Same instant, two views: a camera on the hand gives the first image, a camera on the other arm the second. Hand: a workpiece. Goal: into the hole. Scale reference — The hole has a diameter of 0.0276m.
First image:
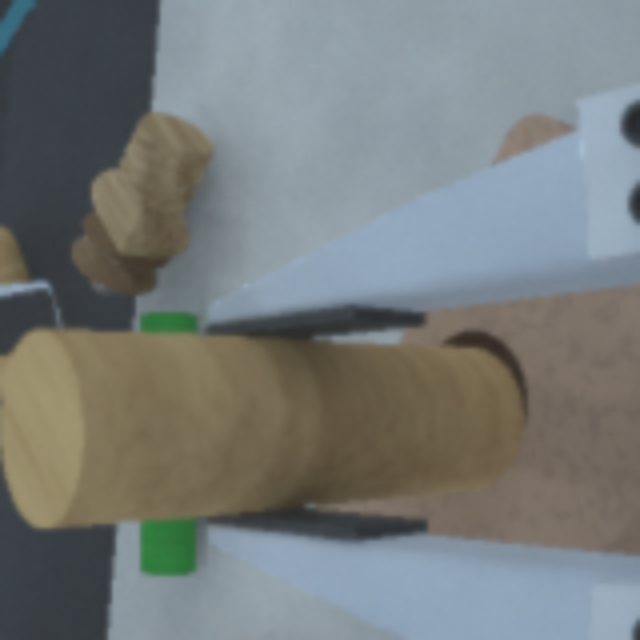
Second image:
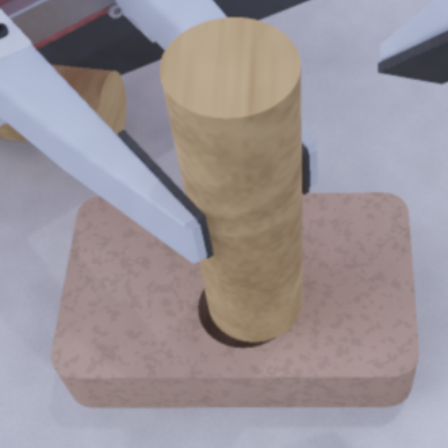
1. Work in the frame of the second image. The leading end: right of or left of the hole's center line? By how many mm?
Right, 3.1 mm

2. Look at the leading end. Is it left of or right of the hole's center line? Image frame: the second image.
Right

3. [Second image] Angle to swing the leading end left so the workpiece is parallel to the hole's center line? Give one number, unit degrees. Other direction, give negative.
-1.0
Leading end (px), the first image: (467, 419)
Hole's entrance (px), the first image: (470, 401)
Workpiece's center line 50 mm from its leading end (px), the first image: (265, 424)
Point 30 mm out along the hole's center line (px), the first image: (361, 400)
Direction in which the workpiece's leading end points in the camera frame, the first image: [0.87, 0.00, 0.49]
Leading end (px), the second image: (255, 299)
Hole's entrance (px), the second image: (245, 305)
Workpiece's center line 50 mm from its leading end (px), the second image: (244, 191)
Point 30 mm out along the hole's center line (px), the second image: (235, 246)
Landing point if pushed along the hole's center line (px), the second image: (255, 300)
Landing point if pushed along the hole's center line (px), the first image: (468, 419)

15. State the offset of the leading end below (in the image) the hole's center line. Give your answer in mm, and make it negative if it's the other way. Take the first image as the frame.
3.3

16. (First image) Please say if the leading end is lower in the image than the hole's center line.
Yes

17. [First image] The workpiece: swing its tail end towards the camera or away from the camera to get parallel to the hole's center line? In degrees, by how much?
Towards, 0.8°
